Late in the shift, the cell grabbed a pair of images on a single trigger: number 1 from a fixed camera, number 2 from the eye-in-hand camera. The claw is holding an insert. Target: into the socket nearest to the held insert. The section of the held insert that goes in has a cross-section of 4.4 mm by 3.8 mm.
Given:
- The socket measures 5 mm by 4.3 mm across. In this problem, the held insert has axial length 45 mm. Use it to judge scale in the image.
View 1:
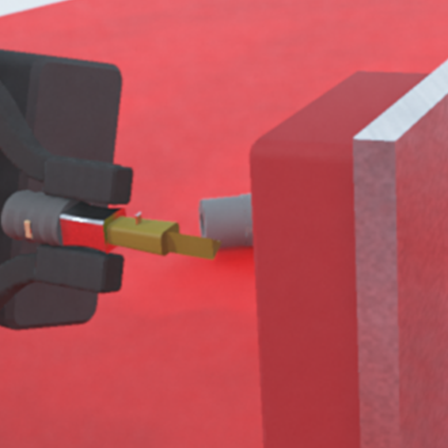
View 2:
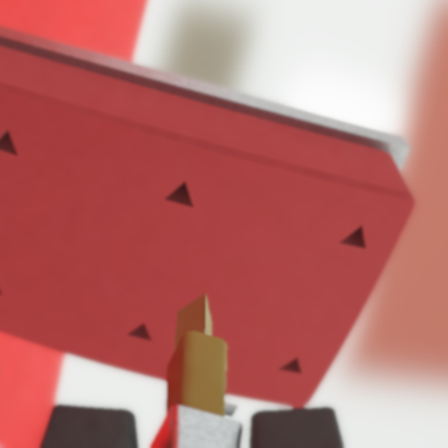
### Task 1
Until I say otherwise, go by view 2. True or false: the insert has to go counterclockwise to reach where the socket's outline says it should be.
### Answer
True.
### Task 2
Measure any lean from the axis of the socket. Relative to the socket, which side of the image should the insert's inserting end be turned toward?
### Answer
Right
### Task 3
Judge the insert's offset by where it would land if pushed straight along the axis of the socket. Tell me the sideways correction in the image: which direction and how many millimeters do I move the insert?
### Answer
Left, 5.0 mm
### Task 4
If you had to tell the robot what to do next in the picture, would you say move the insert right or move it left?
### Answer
I'd say move it left.
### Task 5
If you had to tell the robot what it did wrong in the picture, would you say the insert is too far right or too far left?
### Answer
I'd say it's too far right.
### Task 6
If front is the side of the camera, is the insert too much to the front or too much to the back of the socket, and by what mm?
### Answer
Too much to the back, 0.9 mm.
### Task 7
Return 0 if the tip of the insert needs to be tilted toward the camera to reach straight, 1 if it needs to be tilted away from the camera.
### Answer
0
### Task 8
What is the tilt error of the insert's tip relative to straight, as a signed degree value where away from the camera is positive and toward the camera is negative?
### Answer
+7°
